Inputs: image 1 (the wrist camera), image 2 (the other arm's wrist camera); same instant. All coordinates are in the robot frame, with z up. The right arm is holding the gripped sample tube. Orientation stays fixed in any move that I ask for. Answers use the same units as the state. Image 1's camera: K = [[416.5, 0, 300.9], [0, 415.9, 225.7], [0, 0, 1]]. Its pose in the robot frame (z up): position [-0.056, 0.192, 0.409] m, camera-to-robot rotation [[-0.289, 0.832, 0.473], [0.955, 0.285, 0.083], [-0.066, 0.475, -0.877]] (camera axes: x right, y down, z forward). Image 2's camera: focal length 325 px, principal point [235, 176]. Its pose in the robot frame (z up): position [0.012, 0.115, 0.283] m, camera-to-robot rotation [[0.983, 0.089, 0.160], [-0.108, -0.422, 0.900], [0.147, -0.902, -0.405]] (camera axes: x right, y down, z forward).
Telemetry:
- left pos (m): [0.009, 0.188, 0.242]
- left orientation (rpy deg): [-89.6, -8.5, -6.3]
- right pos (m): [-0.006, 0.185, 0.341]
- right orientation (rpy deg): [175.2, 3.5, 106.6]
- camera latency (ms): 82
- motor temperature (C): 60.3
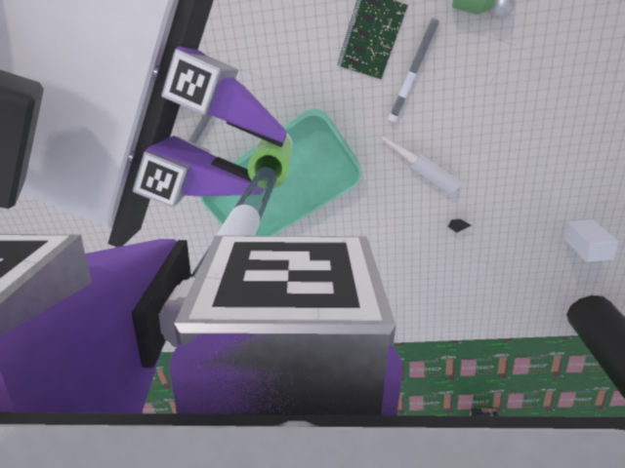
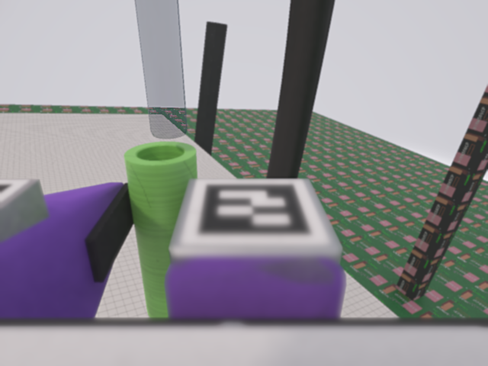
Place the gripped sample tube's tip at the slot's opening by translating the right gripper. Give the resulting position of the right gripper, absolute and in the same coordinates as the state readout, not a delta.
[-0.008, 0.185, 0.336]
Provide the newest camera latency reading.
82 ms
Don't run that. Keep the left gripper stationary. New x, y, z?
[0.009, 0.188, 0.242]
